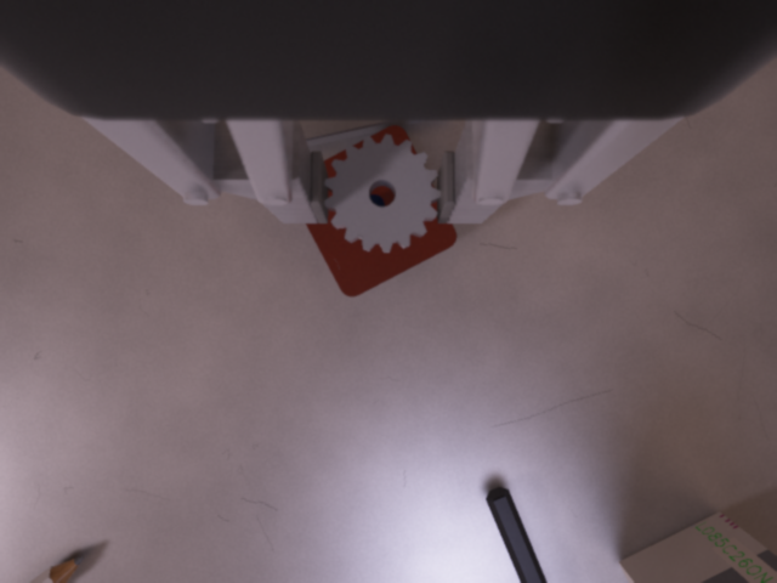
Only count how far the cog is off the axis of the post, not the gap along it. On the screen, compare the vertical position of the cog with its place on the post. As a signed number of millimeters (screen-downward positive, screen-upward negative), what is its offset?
-1 mm
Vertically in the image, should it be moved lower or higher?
Lower
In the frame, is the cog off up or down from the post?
up
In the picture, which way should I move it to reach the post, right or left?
left
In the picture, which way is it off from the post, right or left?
right
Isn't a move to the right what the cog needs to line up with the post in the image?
No
